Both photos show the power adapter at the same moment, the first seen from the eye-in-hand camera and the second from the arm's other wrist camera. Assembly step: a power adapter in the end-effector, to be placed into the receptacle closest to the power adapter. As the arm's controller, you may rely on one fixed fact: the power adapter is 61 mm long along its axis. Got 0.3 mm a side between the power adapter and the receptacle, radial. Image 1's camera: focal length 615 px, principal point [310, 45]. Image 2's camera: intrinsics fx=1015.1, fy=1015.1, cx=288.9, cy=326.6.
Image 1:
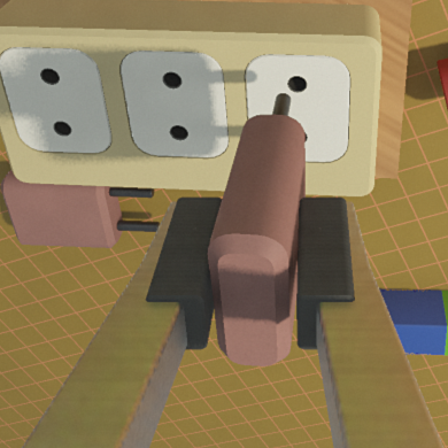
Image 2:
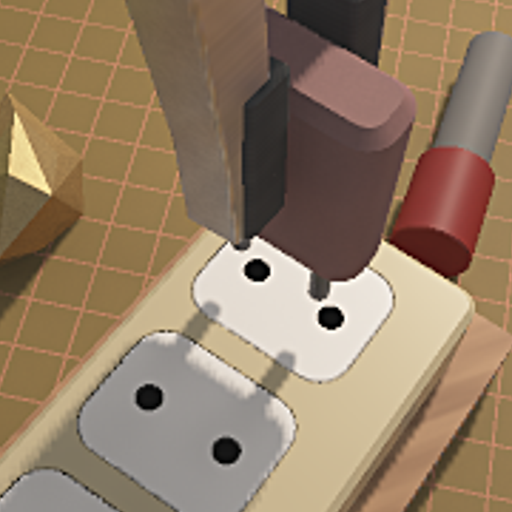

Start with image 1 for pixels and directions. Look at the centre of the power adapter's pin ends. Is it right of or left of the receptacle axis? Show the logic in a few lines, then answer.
Leading end at [284, 127], receptacle at [297, 111]
Gap along the axis ≈ 11.7 mm
Pushed straight in, it lands at [288, 103]
Its miss has a component of 10.5 px left
Scale that way ≈ 3.37 px/mm
Offset = 10.5 / 3.37 = 3.1 mm
Answer: Left

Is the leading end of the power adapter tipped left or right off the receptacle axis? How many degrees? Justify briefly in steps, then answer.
Leading end at [284, 127]
50 mm back along its center line: [257, 269]
If it were straight, that would be at [260, 269]
The difference has a component of 2.9 px left
At about 4.81 px/mm, that's 2.9 / 4.81 = 0.6 mm
Its rear end leans asin(0.6 / 50) = 1° that way, so its leading end points right
Answer: Right, 1°

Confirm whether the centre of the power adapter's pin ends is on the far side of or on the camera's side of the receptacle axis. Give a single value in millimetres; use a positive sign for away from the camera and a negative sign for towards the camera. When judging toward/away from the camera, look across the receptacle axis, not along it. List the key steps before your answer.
Image 1: leading end at [284, 127], receptacle at [297, 111]
Image 2: leading end at [279, 267], receptacle at [293, 293]
Let g be the gap along the axis, d the offset away from image 1's camera, and s the offset to the right in image 1
s ≈ -3.1 mm
In image 1 it looks 4.8 mm out along the axis: 0.57 g + 0.82 d + 0.01 s = 4.8
In image 2 it looks 4.7 mm out along the axis: 0.5 g - 0.5 d + 0.71 s = 4.7
Solving: g = 11.6 mm, d = -2.2 mm
Answer: -2.2
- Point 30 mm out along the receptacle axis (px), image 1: [288, 178]
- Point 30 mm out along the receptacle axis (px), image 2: [305, 214]
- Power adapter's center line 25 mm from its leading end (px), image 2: [287, 197]
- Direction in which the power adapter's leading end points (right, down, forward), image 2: [-0.07, 0.45, 0.89]
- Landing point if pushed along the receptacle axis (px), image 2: [276, 296]
